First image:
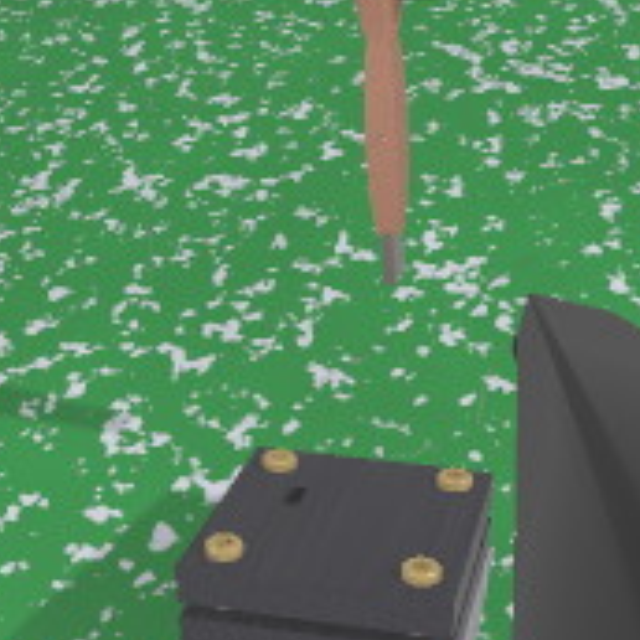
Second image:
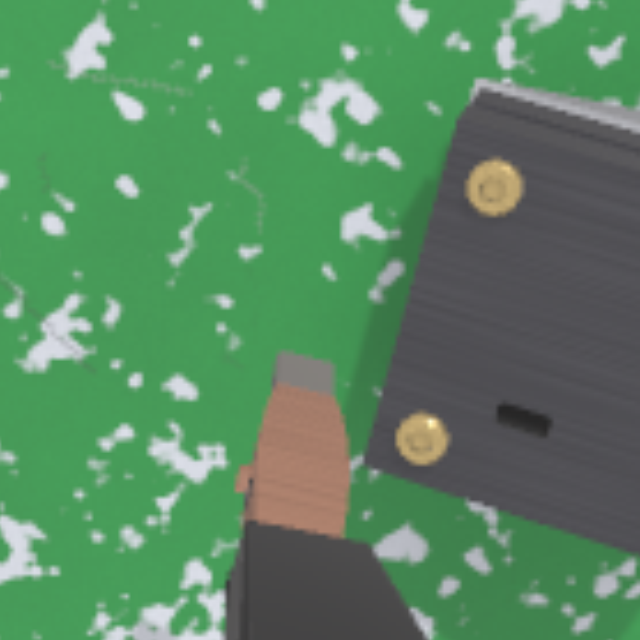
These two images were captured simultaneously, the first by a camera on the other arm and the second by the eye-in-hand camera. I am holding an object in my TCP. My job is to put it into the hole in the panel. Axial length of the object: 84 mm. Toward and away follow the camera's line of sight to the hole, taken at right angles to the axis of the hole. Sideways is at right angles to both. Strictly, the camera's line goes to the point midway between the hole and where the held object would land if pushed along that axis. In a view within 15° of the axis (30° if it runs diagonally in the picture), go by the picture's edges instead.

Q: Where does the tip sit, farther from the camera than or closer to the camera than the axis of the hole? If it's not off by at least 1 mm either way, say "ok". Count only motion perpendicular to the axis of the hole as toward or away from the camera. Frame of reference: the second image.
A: closer
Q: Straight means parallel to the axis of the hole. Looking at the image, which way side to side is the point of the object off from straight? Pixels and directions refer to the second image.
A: Left
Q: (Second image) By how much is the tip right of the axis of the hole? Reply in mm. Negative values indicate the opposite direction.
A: -21
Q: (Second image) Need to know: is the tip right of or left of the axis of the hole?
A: left
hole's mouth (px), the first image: (294, 495)
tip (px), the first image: (394, 276)
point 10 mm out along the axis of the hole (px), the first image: (293, 435)
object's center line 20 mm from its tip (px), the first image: (388, 160)
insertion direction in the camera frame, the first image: [-0.03, 0.86, 0.51]
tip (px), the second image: (304, 366)
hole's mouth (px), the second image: (523, 420)
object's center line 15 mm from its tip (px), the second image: (299, 439)
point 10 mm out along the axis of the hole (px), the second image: (507, 456)
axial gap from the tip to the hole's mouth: 30 mm
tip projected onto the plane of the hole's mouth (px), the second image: (375, 271)
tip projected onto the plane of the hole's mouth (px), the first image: (390, 450)
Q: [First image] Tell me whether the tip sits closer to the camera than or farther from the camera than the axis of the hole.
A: farther
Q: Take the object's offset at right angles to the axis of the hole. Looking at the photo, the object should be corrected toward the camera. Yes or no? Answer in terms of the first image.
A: Yes
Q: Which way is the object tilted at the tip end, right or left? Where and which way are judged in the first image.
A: Right
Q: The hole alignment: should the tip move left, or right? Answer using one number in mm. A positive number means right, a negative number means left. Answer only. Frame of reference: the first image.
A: -15
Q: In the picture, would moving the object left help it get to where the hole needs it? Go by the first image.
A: Yes
